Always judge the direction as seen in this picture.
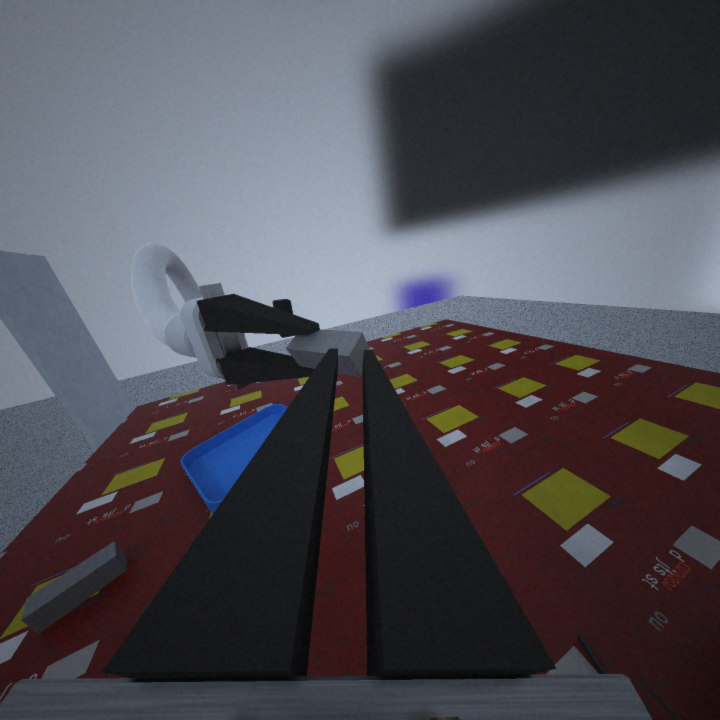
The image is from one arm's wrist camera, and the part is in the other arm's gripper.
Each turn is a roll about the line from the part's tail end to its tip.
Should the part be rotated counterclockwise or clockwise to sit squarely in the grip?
Clockwise
